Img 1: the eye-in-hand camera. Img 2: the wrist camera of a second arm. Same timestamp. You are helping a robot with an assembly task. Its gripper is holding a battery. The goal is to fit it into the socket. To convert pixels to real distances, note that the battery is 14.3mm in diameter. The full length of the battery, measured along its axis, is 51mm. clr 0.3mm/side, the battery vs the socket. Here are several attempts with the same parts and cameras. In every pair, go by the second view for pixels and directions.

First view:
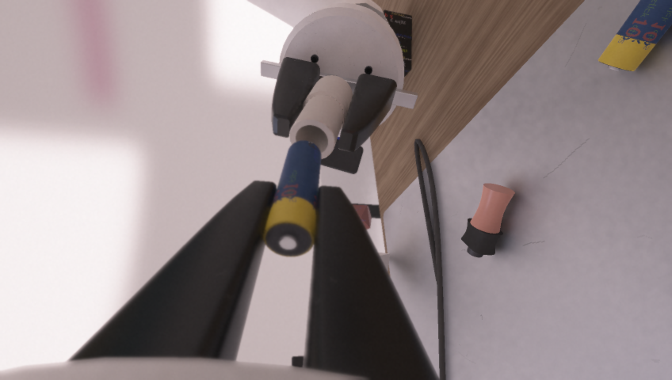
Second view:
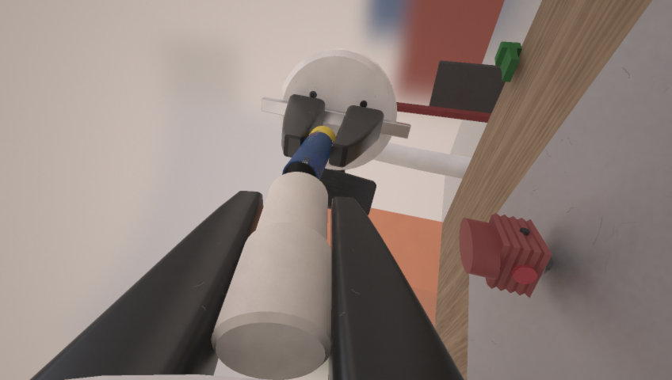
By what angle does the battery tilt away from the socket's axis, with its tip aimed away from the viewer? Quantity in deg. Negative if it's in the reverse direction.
-4
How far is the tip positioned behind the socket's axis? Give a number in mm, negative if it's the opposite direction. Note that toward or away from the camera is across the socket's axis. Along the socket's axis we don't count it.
-1.6
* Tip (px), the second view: (300, 177)
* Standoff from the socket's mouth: 10.4 mm

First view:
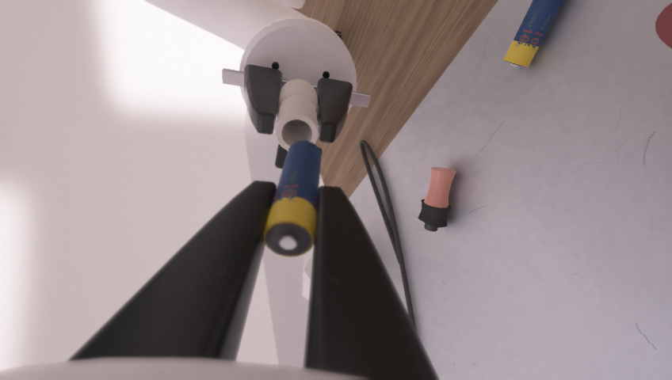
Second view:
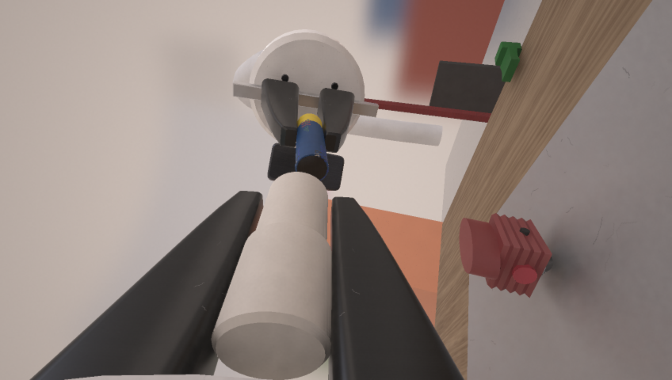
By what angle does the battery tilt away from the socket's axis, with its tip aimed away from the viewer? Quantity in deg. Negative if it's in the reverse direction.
0
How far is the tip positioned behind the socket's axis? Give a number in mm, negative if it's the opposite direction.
1.1
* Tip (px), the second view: (312, 169)
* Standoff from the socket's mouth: 23.4 mm

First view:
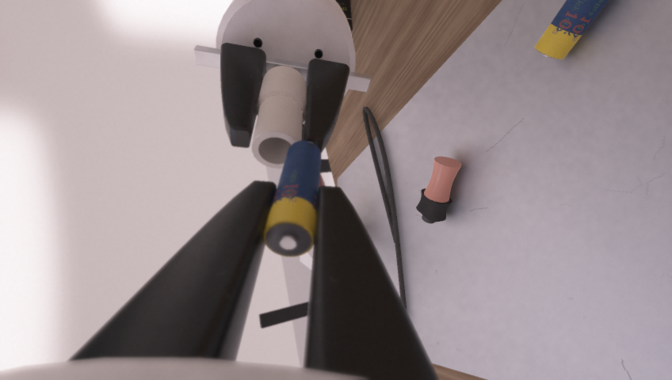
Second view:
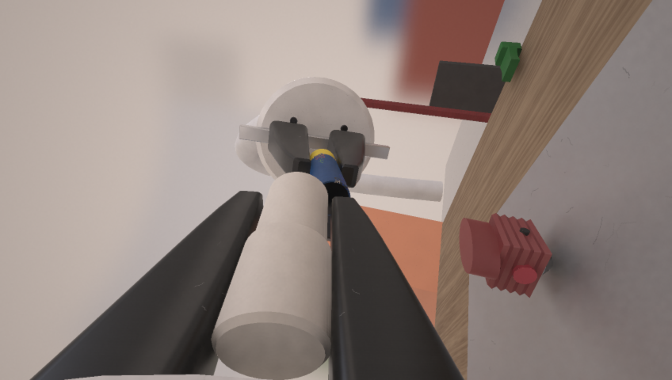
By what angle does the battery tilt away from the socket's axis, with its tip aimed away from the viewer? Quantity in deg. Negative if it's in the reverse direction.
-12
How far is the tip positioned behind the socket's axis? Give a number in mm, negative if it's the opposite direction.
1.3
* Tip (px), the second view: (331, 198)
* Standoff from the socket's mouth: 2.4 mm

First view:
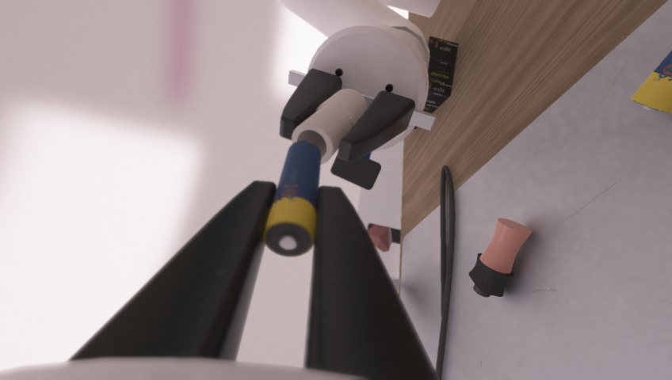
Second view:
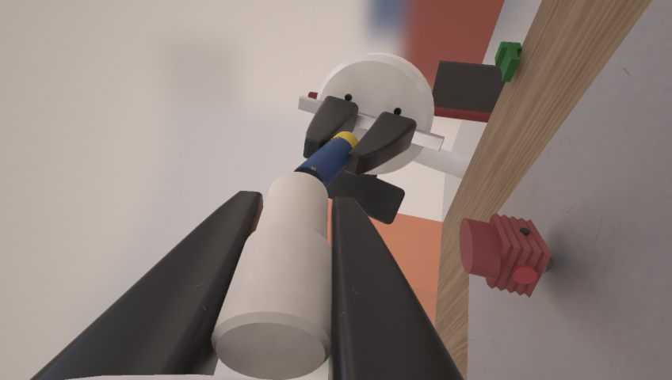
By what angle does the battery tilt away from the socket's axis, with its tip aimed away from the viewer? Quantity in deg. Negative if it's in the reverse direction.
-1
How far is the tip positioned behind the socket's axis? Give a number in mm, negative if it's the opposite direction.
1.5
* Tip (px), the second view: (307, 182)
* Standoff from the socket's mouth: 12.6 mm

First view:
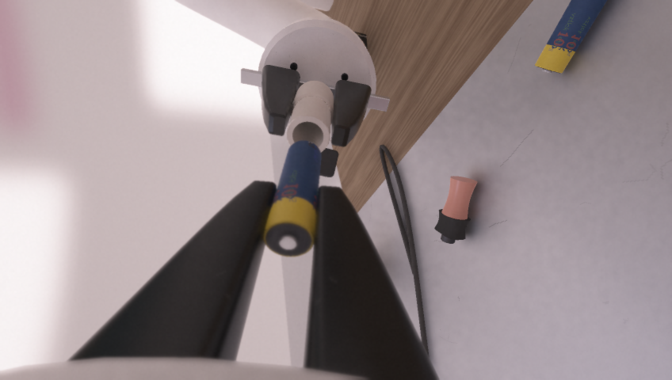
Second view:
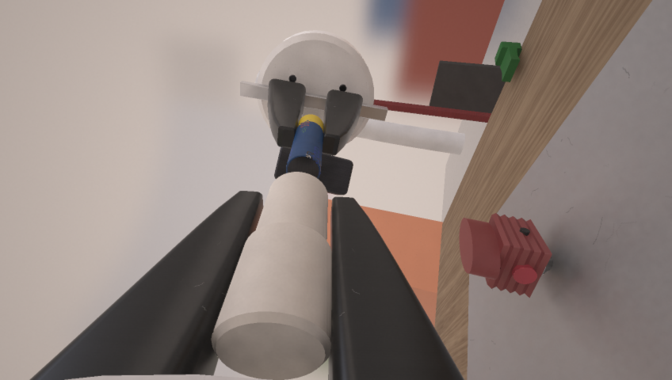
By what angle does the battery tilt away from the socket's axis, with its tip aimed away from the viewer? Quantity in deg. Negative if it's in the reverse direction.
0
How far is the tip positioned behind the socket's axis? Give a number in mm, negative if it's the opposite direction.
0.0
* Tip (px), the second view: (303, 170)
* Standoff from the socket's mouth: 19.0 mm

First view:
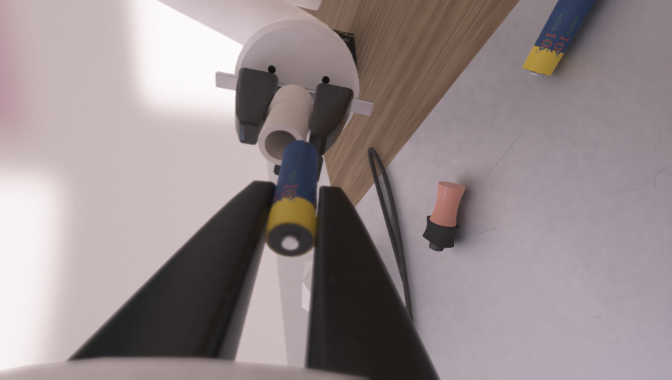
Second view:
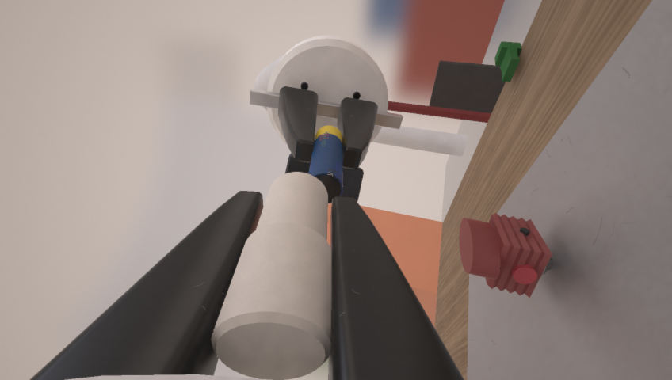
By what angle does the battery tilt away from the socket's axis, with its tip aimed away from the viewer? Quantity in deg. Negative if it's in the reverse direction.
0
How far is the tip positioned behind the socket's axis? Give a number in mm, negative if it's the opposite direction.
1.0
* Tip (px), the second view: (324, 189)
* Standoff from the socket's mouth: 8.3 mm
